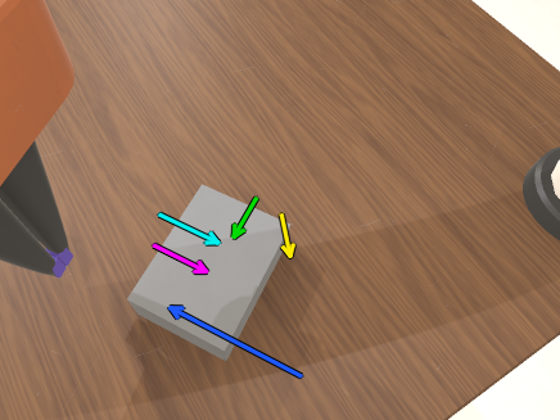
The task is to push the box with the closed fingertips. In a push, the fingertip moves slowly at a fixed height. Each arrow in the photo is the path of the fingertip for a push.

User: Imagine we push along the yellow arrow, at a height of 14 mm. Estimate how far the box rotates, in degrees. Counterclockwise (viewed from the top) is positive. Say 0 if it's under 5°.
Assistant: -24

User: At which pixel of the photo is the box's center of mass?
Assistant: (213, 269)

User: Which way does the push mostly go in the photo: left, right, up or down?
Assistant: down

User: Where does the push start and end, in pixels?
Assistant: From (281, 214) to (290, 256)
